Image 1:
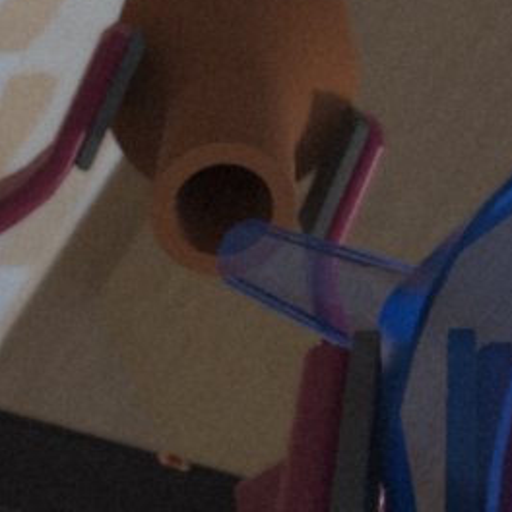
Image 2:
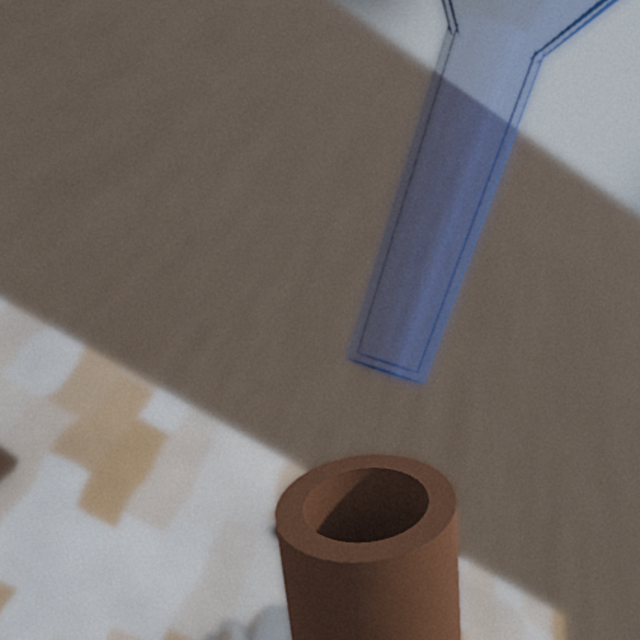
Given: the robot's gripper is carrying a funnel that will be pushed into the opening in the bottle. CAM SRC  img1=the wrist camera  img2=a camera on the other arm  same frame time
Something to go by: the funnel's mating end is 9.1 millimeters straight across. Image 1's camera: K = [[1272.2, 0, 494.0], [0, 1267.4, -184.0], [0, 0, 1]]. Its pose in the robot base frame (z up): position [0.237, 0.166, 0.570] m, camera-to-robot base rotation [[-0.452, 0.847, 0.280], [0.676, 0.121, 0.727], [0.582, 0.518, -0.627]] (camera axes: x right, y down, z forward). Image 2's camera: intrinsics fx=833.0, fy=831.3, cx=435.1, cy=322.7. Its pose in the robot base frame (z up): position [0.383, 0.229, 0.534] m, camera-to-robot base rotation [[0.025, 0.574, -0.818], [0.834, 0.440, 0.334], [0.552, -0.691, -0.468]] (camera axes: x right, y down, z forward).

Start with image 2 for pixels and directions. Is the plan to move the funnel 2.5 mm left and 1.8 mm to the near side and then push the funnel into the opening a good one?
No. Swing the funnel's tail end 23° left and 23° to the near side, pivoting on its leading end. Then make that move, and push it straight in.
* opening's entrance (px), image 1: (223, 210)
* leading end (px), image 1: (248, 254)
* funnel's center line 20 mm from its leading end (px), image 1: (351, 297)
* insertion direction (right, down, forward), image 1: [-0.17, -0.17, 0.97]
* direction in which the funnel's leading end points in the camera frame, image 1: [-0.63, 0.07, 0.77]
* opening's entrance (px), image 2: (366, 502)
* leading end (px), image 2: (384, 371)
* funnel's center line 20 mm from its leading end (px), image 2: (457, 156)
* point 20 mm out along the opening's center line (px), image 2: (348, 298)
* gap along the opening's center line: 12.2 mm
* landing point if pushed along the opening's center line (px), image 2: (392, 488)
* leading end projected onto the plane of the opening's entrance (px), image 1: (249, 201)

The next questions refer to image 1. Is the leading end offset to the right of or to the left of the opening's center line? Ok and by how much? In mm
right, 2.9 mm
